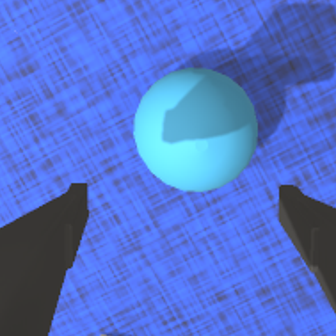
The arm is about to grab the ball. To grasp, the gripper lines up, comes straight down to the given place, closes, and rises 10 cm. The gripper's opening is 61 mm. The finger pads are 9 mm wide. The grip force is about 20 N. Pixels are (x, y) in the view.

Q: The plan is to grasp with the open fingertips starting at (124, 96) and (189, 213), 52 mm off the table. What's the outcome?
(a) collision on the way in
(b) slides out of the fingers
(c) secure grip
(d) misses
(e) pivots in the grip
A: b
